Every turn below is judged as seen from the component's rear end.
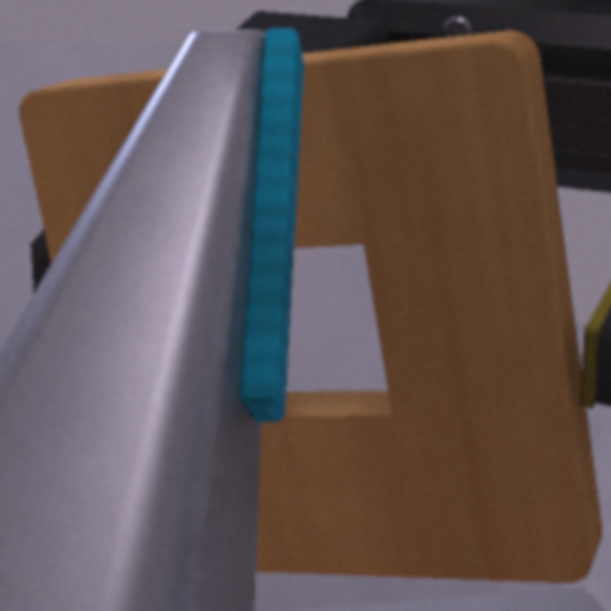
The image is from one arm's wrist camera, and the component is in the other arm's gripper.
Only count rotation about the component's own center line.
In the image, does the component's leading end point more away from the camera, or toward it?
Toward
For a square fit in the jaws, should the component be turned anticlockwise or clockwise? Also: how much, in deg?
11 degrees anticlockwise
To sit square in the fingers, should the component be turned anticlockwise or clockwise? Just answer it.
Anticlockwise
